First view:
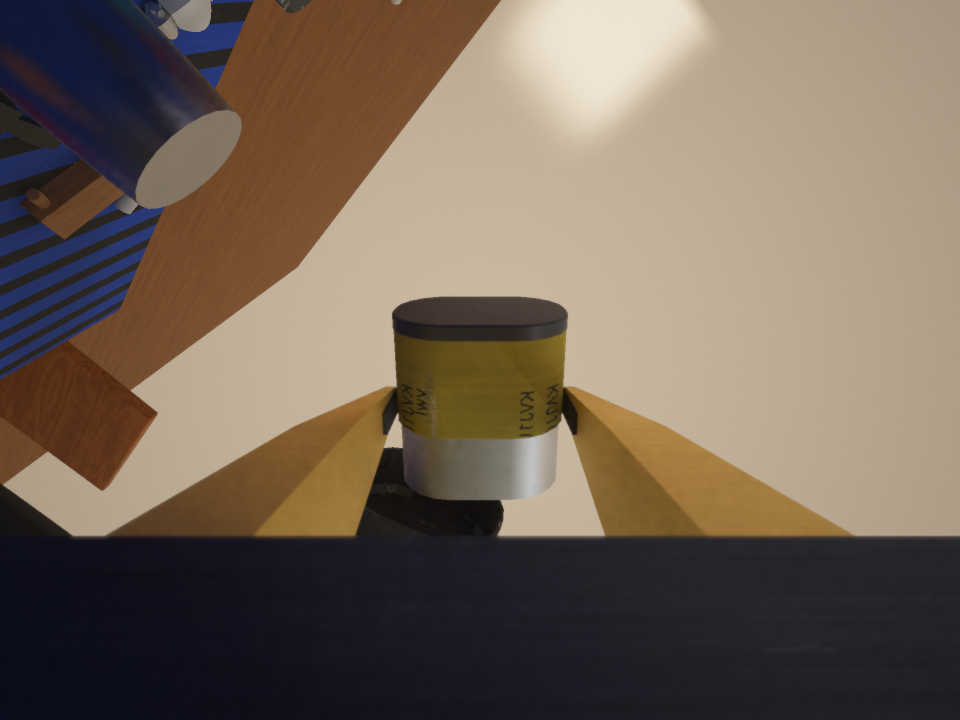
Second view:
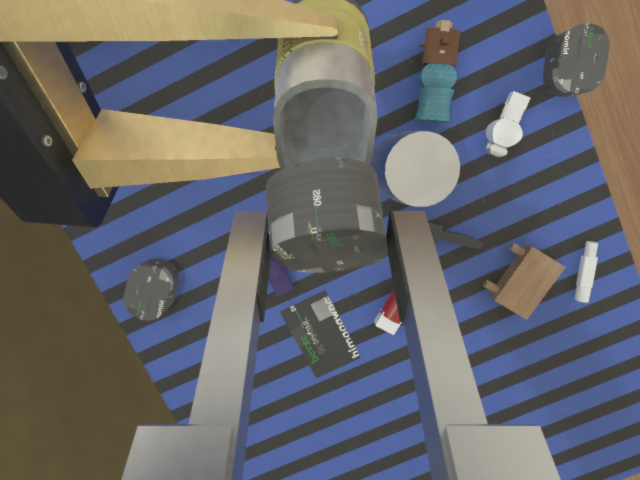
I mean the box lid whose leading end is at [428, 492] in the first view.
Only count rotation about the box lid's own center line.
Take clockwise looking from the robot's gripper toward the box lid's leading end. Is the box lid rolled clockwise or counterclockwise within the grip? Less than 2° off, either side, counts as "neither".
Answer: Counterclockwise
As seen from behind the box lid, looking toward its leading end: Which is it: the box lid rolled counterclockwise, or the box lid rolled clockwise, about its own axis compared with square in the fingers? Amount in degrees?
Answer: Counterclockwise, 11°
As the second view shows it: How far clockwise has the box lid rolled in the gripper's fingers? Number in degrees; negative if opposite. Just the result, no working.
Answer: -11
